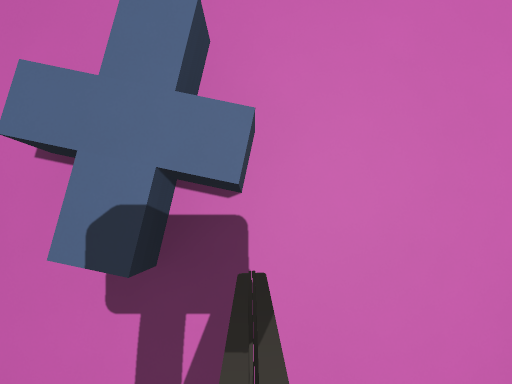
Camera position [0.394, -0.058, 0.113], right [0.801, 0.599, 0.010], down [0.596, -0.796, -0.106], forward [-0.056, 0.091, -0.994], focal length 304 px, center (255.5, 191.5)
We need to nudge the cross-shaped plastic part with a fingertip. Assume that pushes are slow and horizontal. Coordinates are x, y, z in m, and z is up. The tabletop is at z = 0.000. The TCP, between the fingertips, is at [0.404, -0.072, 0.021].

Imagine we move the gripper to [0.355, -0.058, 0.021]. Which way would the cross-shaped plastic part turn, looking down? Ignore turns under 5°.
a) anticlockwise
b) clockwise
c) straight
c
